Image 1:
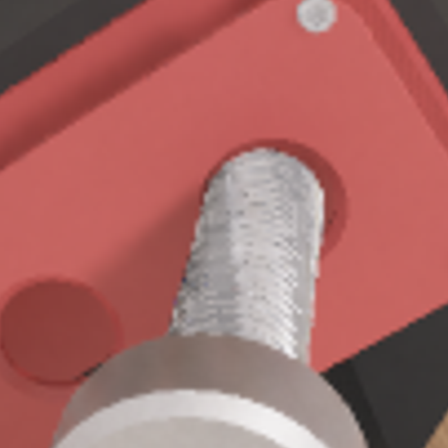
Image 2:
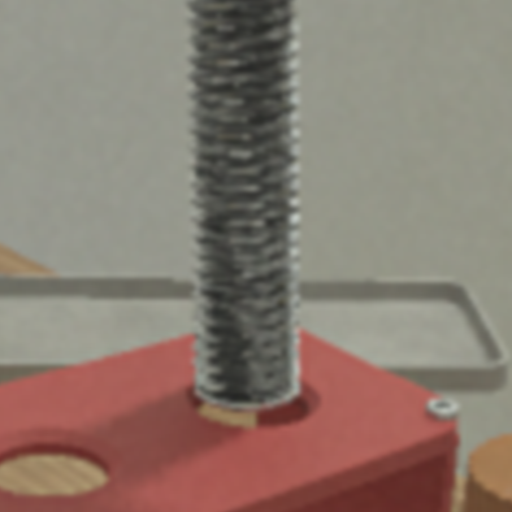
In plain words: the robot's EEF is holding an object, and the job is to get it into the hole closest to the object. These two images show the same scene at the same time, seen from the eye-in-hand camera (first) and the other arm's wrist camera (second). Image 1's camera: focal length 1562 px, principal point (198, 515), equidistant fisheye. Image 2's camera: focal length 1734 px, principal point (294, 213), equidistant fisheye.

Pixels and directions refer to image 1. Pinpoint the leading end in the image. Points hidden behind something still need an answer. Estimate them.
(266, 202)
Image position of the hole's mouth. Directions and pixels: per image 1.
(273, 209)
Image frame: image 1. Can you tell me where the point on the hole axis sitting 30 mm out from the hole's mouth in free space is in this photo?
(271, 284)
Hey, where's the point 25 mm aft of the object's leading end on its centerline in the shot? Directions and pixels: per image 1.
(253, 263)
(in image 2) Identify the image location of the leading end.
(246, 390)
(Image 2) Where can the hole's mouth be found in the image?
(253, 397)
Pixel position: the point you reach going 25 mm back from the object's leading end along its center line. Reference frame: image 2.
(244, 264)
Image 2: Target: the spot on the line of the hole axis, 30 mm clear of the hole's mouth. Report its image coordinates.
(262, 245)
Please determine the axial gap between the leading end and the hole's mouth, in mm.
1 mm
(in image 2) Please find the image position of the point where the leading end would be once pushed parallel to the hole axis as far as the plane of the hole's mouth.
(246, 394)
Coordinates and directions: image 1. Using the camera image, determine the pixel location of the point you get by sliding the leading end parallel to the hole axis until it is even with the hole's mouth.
(266, 200)
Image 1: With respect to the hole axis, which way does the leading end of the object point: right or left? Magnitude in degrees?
right, 4 deg
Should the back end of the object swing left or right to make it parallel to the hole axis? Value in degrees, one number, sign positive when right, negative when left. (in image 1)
4
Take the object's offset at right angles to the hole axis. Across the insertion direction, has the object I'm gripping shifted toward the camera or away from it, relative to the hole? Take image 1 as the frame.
It has shifted toward the camera.
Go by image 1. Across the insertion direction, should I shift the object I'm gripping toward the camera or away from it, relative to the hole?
I should shift it away from the camera.
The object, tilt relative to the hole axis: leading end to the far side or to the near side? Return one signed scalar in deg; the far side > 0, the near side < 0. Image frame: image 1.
0
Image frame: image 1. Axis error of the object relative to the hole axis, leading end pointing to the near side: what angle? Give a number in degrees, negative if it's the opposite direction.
0
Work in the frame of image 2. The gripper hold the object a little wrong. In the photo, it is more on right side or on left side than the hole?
Left side
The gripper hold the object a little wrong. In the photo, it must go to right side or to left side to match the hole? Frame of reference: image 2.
Right side
